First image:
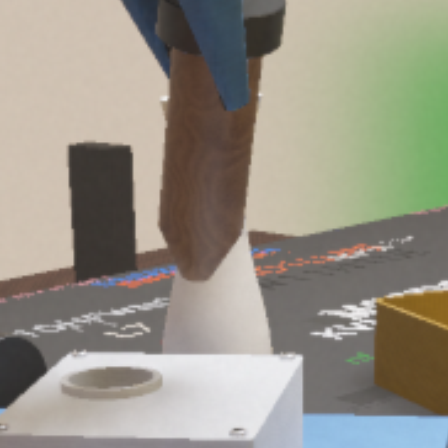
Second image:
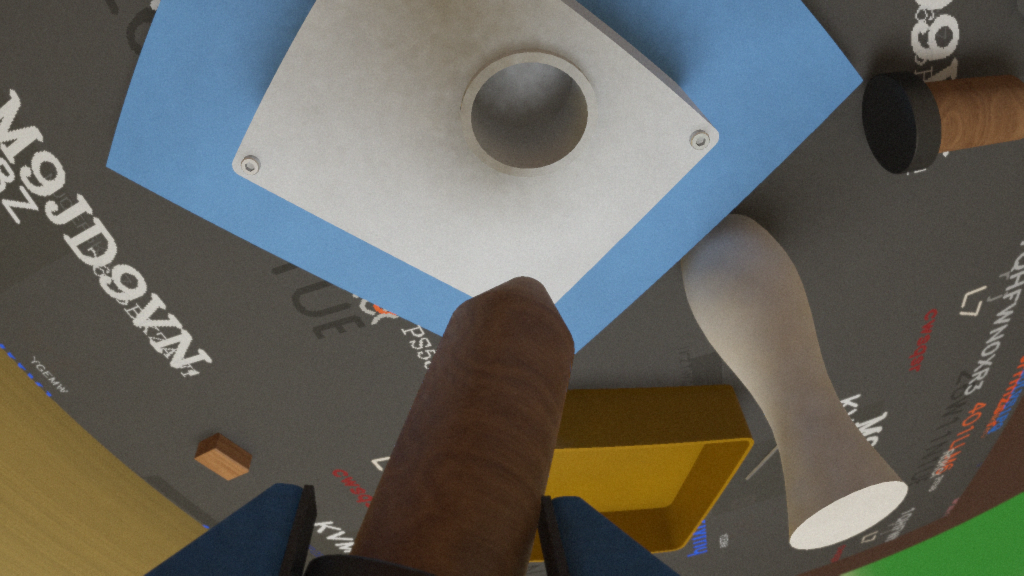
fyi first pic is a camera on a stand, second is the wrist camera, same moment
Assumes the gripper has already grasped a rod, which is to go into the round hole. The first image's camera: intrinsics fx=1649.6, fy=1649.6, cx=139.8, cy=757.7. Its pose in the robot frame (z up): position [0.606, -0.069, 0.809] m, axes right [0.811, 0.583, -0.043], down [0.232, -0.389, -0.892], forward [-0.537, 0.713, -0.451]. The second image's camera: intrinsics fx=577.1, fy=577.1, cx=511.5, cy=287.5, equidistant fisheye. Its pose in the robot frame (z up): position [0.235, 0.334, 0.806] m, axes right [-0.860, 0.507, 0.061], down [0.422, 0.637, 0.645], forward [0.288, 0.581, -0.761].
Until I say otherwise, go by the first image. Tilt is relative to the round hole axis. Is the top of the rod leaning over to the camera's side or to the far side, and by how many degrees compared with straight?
To the camera's side, 15.0 degrees.
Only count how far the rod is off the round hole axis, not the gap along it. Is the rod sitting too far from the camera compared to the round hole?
Yes
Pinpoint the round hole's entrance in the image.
x=111, y=377
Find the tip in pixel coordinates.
x=195, y=275
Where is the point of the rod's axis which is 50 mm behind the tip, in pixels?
x=209, y=132
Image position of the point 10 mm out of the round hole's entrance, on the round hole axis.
x=109, y=348
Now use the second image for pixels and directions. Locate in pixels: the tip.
x=526, y=293
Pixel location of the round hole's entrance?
x=529, y=117
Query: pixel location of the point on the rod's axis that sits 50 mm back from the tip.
x=472, y=462
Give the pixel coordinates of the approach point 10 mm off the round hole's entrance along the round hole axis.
x=533, y=133
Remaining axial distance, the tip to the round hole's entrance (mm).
32.0 mm
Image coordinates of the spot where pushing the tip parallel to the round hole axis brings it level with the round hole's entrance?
x=517, y=221
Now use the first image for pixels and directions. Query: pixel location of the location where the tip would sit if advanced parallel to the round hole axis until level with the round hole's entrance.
x=198, y=366
